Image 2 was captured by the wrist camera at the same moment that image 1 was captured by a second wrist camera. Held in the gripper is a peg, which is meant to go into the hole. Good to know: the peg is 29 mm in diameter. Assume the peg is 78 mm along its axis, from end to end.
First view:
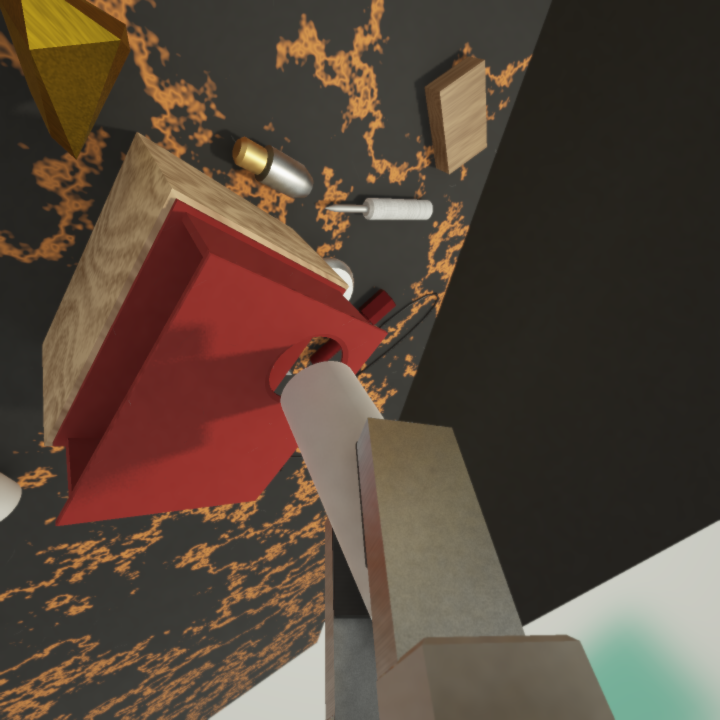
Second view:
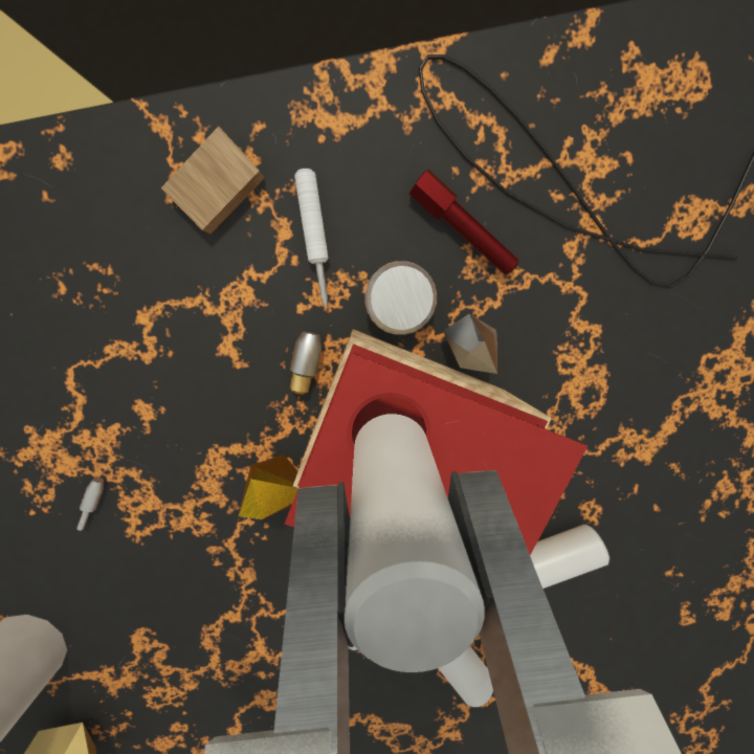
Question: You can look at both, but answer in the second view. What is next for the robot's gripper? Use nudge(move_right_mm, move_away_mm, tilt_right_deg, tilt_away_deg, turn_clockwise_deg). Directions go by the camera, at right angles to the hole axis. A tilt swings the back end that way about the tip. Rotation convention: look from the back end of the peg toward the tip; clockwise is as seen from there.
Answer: nudge(0.5, -1.5, 2, -6, 0)
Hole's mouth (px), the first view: (309, 371)
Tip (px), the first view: (317, 388)
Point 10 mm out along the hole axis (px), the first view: (320, 388)
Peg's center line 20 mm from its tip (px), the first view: (338, 427)
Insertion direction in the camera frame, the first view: [-0.52, -0.63, 0.58]
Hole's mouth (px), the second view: (389, 433)
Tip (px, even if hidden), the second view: (390, 445)
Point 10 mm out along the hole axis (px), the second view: (391, 442)
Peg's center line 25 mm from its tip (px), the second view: (395, 480)
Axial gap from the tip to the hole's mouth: 9.7 mm
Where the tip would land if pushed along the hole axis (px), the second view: (388, 437)
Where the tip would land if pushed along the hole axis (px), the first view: (305, 371)

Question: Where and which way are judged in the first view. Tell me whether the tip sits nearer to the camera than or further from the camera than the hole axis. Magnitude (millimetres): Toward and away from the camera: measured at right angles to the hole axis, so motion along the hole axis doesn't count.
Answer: Nearer, 1.0 mm

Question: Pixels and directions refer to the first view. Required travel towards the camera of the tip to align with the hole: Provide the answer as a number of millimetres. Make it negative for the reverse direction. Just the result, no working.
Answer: -1.0
